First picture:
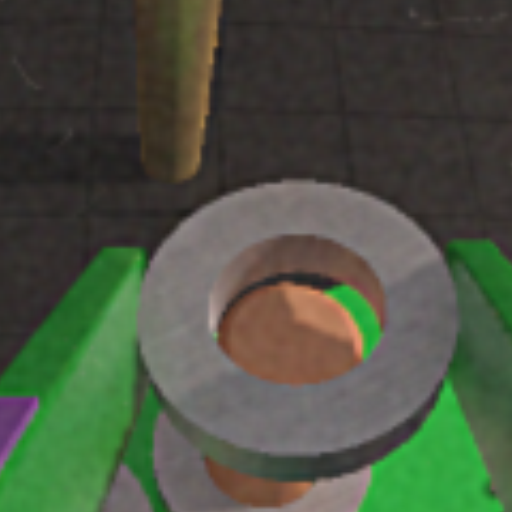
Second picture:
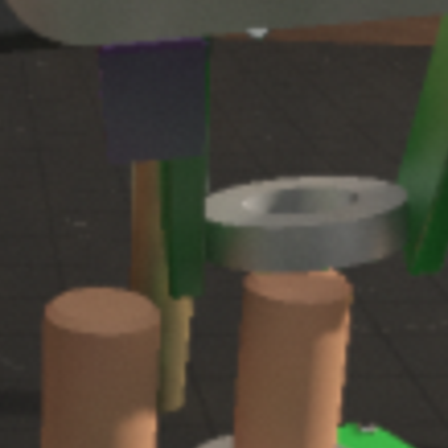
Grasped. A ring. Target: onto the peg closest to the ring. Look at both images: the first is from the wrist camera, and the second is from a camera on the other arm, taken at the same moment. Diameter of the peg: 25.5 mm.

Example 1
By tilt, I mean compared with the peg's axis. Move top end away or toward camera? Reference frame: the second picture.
toward
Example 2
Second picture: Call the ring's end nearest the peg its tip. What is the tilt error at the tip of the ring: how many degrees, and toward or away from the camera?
2.3° toward the camera
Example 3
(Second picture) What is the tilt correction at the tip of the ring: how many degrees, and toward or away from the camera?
2.3° away from the camera
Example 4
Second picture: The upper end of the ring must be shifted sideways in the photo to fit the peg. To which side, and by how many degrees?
Right, 8.2°
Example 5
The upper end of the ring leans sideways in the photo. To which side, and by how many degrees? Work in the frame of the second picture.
Left, 8.2°
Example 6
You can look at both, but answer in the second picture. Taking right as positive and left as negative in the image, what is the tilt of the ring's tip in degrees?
8.2°
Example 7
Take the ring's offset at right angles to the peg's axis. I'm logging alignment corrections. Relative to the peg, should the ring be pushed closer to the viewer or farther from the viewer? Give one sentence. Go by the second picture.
It should be pushed farther from the viewer.
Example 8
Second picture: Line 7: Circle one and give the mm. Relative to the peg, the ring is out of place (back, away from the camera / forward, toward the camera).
Forward, toward the camera, 4 mm
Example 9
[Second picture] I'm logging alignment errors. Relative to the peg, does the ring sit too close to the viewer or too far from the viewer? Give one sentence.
It sits too close to the viewer.
